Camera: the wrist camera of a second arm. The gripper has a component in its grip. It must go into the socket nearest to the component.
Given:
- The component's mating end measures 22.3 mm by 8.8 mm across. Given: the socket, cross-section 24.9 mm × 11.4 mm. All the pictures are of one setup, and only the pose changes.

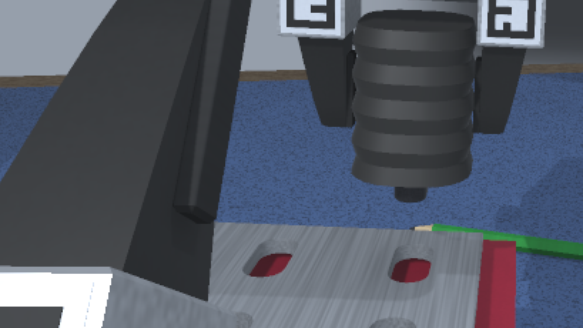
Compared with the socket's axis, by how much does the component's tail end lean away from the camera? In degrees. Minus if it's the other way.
0.0
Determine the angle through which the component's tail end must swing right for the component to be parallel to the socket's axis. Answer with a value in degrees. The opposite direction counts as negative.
0.0

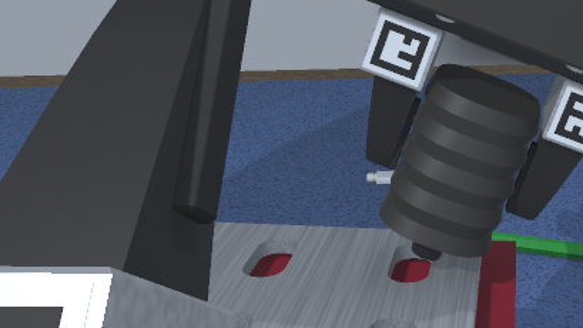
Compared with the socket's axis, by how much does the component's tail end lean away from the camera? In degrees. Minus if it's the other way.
-2.6
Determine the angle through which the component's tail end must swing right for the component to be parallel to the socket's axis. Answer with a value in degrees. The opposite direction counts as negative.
-18.3
